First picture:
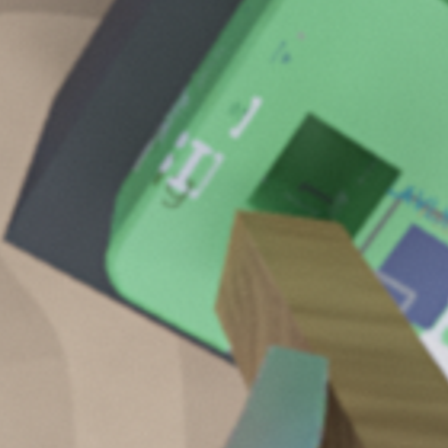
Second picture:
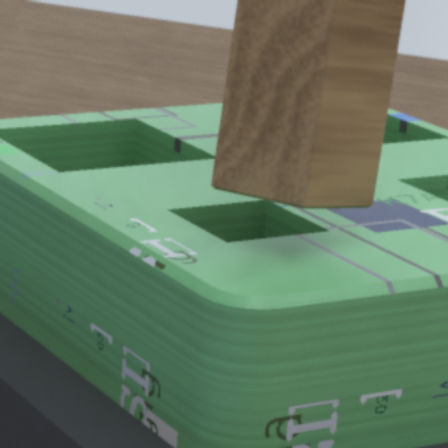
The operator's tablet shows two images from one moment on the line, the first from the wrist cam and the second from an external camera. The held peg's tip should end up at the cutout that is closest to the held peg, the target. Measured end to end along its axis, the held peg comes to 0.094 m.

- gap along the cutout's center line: 9.0 mm
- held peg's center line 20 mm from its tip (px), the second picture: (307,91)
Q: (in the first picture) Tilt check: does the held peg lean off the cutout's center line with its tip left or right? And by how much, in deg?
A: 10° left
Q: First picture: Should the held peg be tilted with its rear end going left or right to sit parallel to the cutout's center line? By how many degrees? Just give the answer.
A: 10° left
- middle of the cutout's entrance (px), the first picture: (324,187)
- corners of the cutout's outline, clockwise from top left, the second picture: (166,209), (266,199), (330,231), (227,242)
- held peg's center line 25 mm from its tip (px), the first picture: (306,318)
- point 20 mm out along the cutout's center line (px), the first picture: (332,224)
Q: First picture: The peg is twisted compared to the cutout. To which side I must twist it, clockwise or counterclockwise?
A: Clockwise
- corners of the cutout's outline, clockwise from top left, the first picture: (308,110), (403,171), (339,260), (244,203)
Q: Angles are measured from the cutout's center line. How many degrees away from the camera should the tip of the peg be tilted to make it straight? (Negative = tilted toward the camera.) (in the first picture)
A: 2°
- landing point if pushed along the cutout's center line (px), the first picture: (274,247)
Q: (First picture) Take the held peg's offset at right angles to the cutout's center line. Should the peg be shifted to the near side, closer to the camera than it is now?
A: Yes
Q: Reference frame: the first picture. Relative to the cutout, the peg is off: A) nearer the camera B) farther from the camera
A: B
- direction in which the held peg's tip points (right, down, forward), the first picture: [-0.32, -0.43, 0.85]
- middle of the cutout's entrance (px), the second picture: (247,220)
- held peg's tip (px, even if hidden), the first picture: (276,265)
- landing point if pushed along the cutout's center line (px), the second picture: (287,244)
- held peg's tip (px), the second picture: (291,198)
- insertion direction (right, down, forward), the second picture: [-0.04, 0.94, 0.34]
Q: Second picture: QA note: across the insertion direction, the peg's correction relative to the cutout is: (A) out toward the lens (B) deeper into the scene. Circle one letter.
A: B
